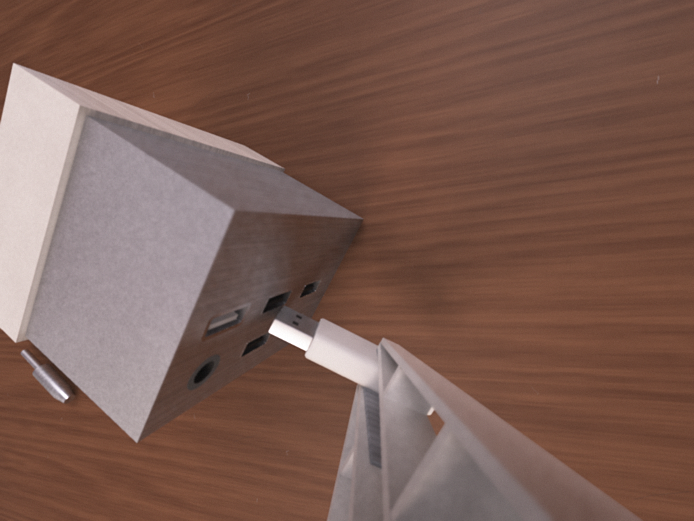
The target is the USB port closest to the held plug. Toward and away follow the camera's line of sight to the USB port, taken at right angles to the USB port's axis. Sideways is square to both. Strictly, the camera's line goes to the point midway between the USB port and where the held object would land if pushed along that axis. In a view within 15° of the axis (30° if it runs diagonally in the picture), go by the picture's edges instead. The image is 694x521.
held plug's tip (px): (276, 317)
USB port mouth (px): (277, 301)
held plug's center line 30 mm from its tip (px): (367, 363)
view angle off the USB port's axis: 70 deg
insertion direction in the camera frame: [-0.82, -0.51, 0.25]
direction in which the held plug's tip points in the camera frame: [-0.89, -0.45, -0.05]
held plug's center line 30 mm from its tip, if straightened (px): (362, 379)
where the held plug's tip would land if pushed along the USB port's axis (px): (271, 314)
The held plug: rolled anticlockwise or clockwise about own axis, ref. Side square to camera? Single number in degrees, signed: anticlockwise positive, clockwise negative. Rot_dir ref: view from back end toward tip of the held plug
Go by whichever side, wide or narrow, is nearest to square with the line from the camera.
24
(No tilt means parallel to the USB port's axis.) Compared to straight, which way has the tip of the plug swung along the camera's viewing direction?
Toward the camera
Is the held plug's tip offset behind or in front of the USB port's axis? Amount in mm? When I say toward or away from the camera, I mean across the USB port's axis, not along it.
behind, 2.2 mm
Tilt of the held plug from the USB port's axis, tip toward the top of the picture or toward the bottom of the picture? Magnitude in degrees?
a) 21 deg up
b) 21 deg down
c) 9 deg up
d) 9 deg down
d
